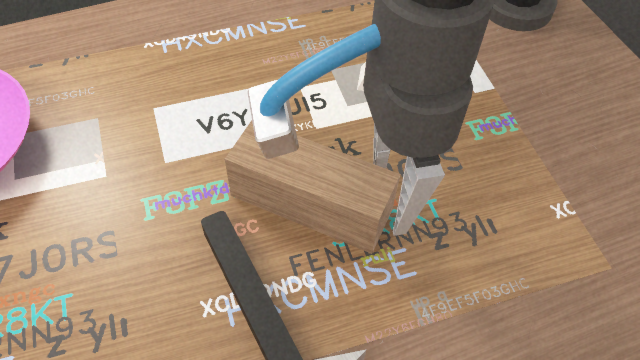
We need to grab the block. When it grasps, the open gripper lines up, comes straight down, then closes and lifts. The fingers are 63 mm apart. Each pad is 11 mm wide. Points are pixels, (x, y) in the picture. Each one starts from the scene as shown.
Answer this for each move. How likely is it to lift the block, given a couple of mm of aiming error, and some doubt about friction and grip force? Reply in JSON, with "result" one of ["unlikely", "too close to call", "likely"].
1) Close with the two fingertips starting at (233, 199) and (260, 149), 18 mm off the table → {"result": "too close to call"}
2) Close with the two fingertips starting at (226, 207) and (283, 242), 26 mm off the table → {"result": "unlikely"}
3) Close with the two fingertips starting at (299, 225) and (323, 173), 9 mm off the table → {"result": "likely"}
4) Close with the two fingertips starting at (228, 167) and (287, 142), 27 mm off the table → {"result": "unlikely"}
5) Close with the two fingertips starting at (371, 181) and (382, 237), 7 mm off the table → {"result": "unlikely"}
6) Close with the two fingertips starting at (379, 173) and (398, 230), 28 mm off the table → {"result": "unlikely"}
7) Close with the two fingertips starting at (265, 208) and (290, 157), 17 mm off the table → {"result": "likely"}
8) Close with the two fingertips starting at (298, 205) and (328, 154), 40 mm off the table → {"result": "likely"}
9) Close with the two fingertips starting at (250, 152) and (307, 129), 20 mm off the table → {"result": "unlikely"}
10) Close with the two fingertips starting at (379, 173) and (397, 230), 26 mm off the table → {"result": "unlikely"}
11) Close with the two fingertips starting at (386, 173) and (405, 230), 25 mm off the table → {"result": "unlikely"}
